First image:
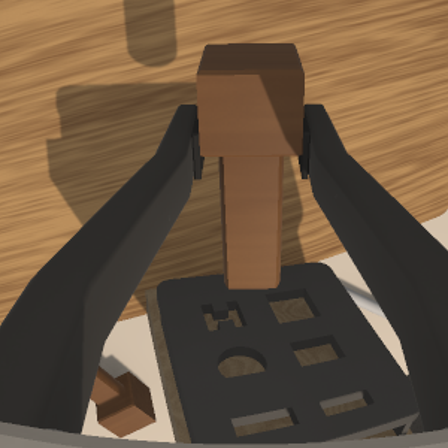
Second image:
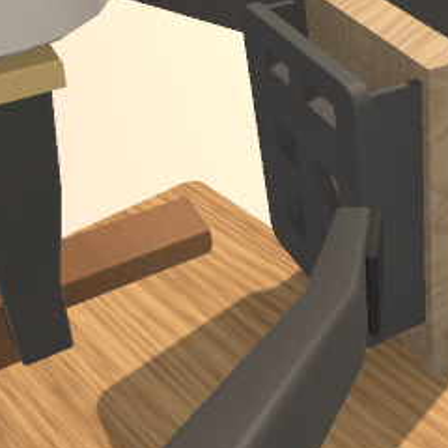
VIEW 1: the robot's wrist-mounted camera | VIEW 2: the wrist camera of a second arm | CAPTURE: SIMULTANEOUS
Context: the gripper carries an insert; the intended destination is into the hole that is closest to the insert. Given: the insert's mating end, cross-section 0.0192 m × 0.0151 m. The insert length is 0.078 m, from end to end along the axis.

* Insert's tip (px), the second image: [199, 223]
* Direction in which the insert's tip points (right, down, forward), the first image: [0.01, 0.91, 0.41]
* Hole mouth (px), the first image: [242, 364]
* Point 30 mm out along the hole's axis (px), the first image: [248, 309]
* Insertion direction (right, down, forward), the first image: [-0.07, 0.93, 0.37]
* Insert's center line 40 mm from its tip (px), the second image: [72, 270]
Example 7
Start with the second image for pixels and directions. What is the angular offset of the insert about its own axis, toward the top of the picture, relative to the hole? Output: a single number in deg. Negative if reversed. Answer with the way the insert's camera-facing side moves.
-16.7
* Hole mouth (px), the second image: [325, 182]
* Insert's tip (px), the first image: [252, 279]
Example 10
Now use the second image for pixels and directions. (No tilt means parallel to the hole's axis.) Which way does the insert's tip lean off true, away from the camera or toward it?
Away
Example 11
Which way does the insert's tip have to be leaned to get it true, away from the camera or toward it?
Toward
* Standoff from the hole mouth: 44 mm
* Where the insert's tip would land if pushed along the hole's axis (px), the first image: [242, 364]
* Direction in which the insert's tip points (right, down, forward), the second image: [0.80, -0.35, 0.48]
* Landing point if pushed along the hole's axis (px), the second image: [325, 182]
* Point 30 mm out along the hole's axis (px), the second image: [241, 210]
